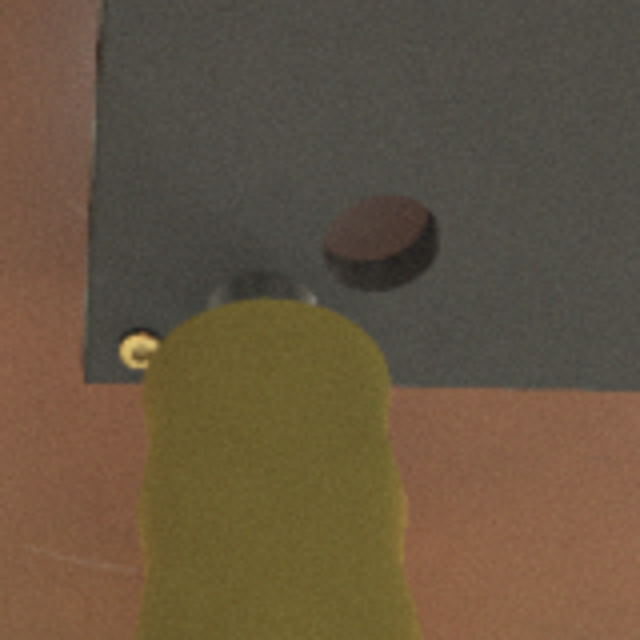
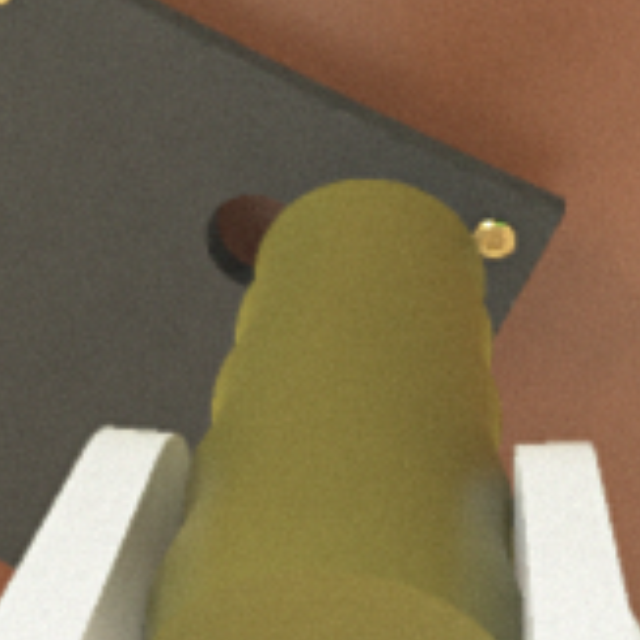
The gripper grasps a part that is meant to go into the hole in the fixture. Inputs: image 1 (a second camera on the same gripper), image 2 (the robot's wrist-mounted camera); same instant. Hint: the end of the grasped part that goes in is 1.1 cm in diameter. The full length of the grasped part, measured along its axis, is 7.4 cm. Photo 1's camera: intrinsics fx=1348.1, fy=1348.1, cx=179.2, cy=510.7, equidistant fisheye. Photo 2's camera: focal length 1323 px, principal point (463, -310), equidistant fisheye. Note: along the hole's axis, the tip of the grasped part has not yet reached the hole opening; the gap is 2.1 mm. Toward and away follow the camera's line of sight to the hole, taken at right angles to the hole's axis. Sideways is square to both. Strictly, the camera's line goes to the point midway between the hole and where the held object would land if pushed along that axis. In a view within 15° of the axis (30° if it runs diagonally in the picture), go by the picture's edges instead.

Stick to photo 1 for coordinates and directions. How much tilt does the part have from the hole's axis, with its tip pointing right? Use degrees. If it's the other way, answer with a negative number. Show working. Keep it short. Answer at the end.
Tip at (261, 312)
30 mm back along its center line: (273, 562)
If it were straight, that would be at (307, 547)
The difference has a component of 37.7 px left
At about 12.4 px/mm, that's 37.7 / 12.4 = 3.0 mm
Its back end leans asin(3.0 / 30) = 6° that way, so its tip points right
Final answer: 6

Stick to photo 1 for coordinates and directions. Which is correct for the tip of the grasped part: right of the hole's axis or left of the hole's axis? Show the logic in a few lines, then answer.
Tip at (261, 312), hole at (382, 245)
Gap along the axis ≈ 2.1 mm
Pushed straight in, it lands at (258, 298)
Its miss has a component of 133.0 px left
Scale that way ≈ 10.4 px/mm
Offset = 133.0 / 10.4 = 12.8 mm
Final answer: left
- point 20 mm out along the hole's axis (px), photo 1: (427, 383)
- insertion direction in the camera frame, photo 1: [-0.08, -0.73, 0.68]
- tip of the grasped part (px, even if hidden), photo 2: (373, 245)
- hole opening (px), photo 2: (257, 242)
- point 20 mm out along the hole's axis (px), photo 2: (211, 320)
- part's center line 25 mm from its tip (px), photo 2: (363, 346)
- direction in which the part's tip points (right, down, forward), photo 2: [-0.03, 0.05, 1.00]
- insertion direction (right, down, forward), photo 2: [0.07, 0.02, 1.00]
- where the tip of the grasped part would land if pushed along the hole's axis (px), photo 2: (376, 237)
